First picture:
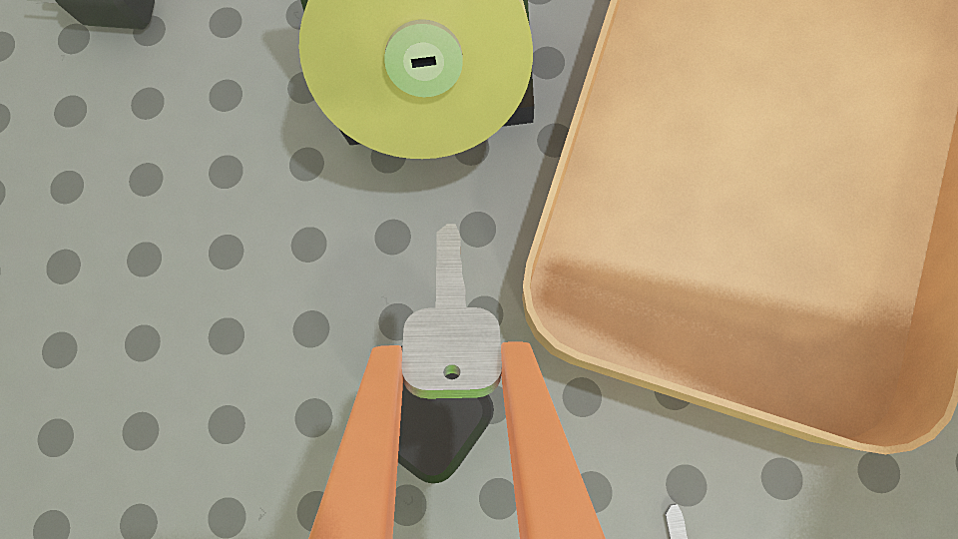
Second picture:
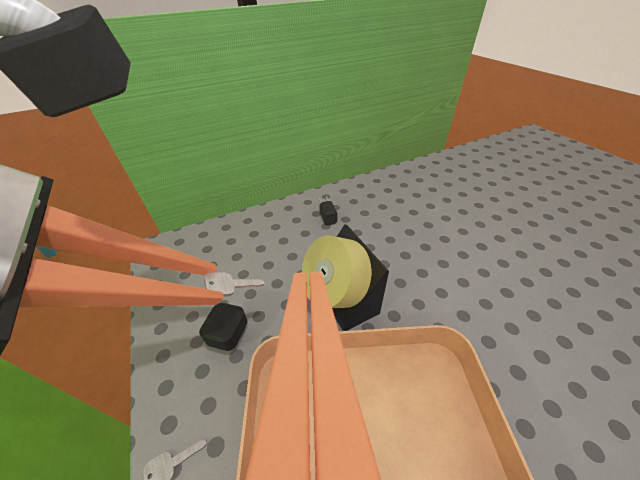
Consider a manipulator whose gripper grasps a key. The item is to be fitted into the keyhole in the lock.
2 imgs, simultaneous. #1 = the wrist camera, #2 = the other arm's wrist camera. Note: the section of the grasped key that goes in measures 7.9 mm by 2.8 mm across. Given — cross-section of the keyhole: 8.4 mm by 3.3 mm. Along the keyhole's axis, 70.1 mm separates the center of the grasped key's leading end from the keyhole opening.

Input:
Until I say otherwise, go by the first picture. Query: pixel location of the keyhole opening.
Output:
[423, 61]
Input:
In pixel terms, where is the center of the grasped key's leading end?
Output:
[451, 227]
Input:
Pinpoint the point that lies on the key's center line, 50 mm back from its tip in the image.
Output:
[452, 383]
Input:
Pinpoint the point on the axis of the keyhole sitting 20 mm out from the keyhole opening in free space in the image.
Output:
[423, 91]
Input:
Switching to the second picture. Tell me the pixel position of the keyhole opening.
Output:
[323, 271]
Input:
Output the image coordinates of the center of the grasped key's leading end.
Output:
[263, 283]
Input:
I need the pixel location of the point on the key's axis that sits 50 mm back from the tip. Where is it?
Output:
[208, 284]
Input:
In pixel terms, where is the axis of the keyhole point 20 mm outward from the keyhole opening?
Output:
[309, 270]
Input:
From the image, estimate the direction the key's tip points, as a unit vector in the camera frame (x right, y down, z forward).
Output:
[0.80, 0.08, 0.59]
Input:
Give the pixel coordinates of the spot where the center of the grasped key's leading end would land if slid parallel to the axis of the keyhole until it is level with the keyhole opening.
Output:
[319, 285]
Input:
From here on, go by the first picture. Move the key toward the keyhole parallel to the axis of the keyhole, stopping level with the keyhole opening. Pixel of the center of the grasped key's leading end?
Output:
[447, 100]
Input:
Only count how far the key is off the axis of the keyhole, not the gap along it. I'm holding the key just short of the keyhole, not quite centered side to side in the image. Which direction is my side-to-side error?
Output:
Rightward.
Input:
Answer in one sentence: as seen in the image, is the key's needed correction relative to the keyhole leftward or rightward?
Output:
Its needed correction is leftward.
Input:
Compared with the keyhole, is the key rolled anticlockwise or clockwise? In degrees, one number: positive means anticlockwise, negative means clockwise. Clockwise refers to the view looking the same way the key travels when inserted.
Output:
-7
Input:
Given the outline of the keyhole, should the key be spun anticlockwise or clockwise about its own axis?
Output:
anticlockwise
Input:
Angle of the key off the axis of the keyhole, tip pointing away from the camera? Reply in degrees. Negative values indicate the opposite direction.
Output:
-6
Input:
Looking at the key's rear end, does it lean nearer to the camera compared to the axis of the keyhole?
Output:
no
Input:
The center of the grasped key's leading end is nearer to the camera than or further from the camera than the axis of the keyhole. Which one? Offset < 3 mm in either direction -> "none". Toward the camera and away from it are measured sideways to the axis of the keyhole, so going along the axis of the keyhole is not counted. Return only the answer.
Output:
further
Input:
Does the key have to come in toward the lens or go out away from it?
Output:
in
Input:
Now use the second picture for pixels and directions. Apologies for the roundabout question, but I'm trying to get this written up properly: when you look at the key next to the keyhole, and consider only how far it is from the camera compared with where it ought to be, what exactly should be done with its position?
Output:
Move it closer to the camera
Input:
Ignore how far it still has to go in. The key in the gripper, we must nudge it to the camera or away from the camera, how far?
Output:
To the camera, 5.9 mm.
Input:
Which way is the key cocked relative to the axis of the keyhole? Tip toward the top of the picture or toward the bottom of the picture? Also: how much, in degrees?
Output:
up, 3°
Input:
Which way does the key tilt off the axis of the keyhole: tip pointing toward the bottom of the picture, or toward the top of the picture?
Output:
up
